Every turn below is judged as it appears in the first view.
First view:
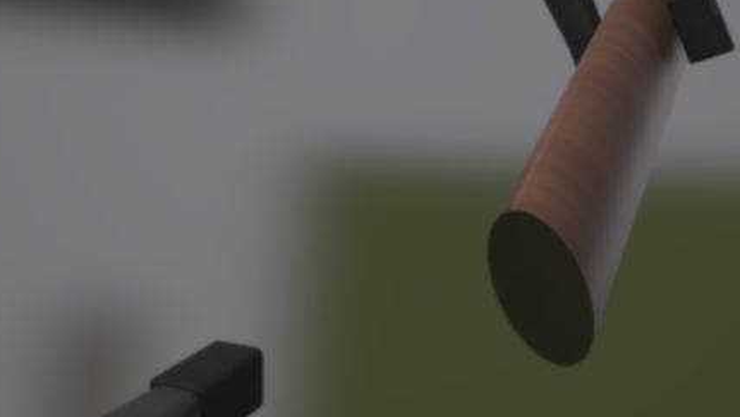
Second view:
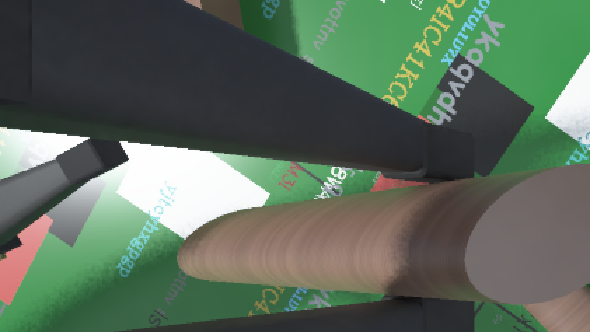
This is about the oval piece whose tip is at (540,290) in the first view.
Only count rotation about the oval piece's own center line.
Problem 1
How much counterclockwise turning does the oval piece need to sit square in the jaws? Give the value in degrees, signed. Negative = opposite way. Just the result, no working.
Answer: 17.7
